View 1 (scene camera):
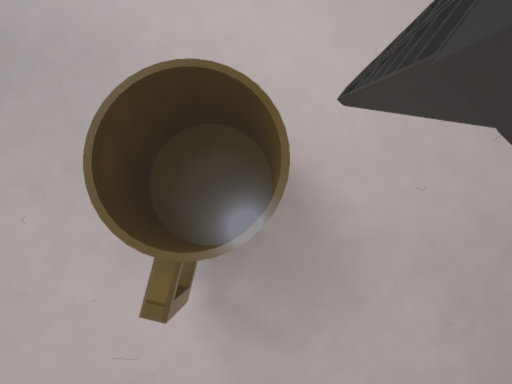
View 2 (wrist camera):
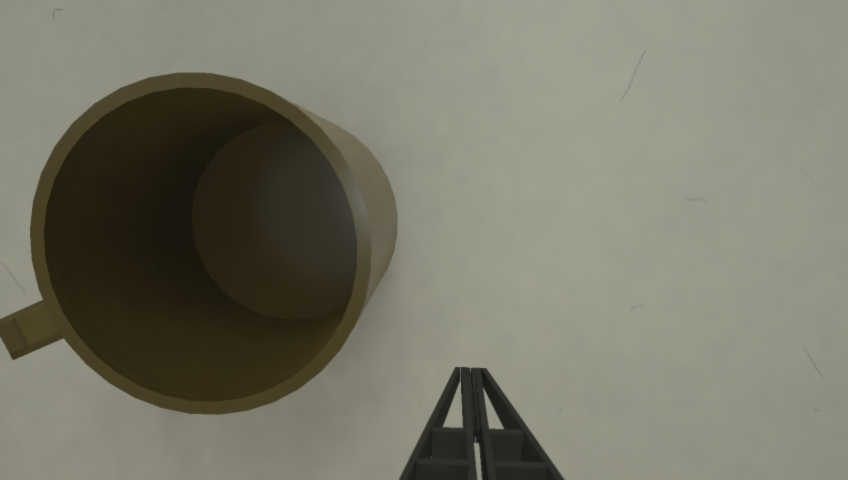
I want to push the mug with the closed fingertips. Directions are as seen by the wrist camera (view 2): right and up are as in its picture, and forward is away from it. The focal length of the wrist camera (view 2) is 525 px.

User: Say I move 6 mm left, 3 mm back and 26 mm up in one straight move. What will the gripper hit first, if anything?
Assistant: Nothing

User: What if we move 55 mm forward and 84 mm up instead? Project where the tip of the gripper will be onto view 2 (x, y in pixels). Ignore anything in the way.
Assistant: (457, 116)

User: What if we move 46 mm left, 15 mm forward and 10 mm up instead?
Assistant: (317, 330)
